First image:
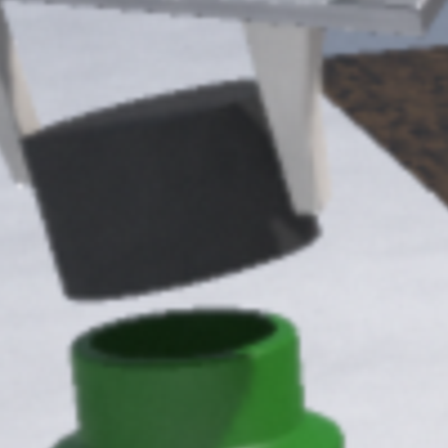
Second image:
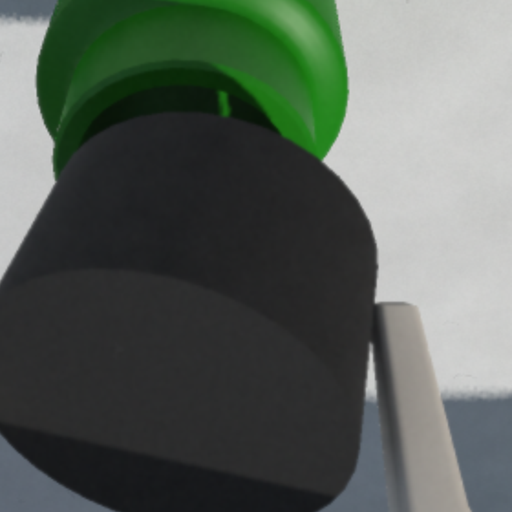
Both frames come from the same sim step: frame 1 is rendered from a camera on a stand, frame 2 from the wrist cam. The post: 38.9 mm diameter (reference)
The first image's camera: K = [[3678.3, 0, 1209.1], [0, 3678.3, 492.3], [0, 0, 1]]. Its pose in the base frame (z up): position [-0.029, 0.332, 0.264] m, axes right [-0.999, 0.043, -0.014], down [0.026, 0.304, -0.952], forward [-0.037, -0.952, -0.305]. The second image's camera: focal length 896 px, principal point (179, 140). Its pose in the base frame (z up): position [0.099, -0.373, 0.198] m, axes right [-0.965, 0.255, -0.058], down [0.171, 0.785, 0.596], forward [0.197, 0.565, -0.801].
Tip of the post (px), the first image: (183, 334)
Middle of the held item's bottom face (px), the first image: (194, 265)
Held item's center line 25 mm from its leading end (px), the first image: (154, 124)
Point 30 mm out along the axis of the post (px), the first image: (166, 166)
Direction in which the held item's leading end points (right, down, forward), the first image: [0.20, 0.94, 0.27]
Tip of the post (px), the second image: (184, 176)
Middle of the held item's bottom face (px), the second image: (209, 247)
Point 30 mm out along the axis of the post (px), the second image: (170, 335)
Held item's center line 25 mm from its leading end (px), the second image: (161, 397)
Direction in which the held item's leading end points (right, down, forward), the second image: [0.24, -0.58, 0.77]
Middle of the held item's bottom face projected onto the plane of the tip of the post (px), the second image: (212, 185)
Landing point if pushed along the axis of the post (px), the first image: (201, 338)
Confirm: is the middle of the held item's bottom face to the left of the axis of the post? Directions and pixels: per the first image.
No
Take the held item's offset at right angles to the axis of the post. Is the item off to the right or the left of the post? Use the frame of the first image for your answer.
It's off to the right.
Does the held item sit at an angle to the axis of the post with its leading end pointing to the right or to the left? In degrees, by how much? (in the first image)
Right, 10°
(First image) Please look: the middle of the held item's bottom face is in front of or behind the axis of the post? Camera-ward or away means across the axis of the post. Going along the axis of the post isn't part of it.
In front
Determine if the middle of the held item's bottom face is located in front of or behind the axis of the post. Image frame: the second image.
Behind
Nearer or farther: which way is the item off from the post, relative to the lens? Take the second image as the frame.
Farther
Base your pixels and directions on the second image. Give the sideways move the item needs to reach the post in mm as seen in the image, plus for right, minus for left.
-4 mm
